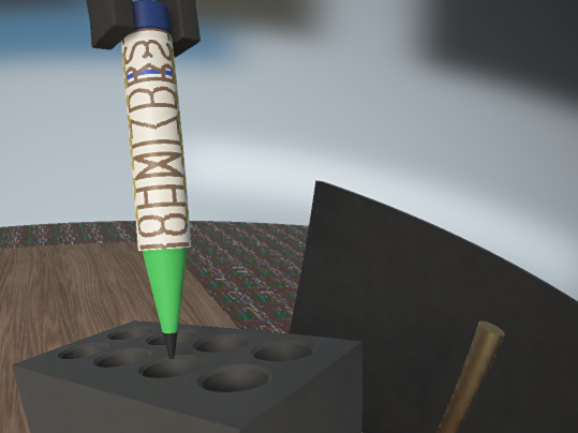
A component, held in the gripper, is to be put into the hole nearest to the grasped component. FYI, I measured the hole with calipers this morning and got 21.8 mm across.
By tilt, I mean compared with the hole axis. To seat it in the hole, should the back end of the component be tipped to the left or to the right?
left
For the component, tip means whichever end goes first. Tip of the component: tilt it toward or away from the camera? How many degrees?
Away, 3°
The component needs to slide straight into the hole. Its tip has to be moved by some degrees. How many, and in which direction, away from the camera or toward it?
3 degrees, away from the camera.
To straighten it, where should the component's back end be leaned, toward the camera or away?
It should be leaned toward the camera.
